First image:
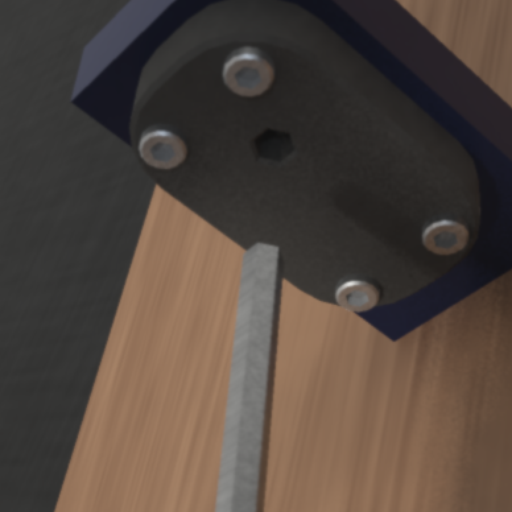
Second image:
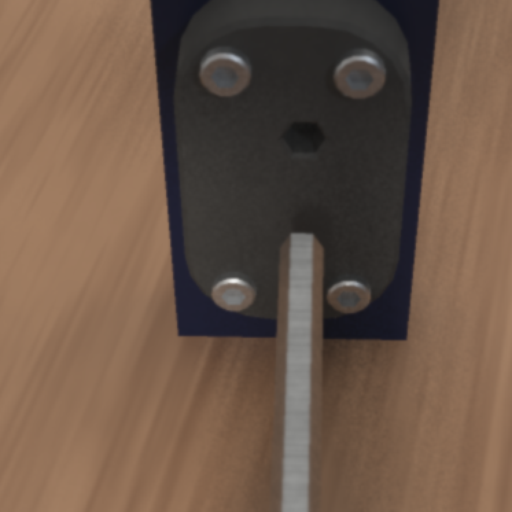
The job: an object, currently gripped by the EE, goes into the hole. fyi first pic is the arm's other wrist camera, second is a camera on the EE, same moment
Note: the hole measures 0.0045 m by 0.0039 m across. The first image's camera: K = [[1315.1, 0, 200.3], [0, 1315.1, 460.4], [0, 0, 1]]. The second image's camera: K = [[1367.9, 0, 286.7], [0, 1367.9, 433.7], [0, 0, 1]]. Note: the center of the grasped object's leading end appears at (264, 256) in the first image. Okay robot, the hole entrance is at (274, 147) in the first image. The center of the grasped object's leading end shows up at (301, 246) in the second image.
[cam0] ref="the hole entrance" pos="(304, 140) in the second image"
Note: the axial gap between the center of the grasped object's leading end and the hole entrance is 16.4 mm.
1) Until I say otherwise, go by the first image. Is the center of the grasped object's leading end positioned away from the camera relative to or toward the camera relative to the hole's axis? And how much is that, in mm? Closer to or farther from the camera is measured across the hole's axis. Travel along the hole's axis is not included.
0.0 mm
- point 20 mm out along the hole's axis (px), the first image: (260, 282)
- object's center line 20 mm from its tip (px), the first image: (249, 412)
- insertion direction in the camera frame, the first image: [0.10, -0.79, 0.61]
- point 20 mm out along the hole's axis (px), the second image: (300, 271)
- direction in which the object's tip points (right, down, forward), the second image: [0.02, -0.76, 0.65]
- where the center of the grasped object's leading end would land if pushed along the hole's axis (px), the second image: (304, 140)
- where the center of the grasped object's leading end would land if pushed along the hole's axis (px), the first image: (274, 147)
